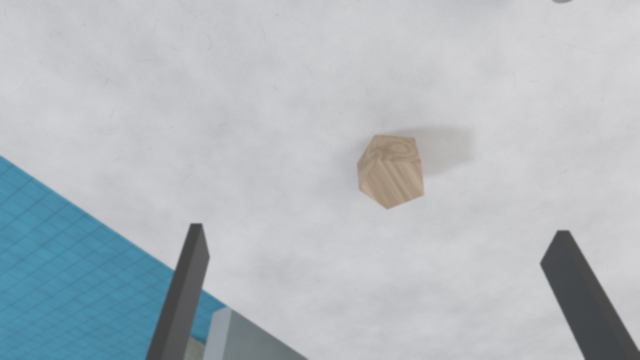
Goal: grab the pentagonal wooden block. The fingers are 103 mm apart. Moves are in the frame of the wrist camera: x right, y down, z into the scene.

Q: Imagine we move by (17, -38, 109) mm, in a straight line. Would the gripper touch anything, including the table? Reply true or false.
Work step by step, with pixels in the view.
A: Path of the gripper's tip: (377, 242) to (382, 145)
Height above the table: 125 mm to 17 mm
Nothing is in the way.
Answer: false

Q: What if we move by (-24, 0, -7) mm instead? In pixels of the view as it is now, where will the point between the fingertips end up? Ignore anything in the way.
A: (295, 245)

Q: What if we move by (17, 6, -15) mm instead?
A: (446, 271)
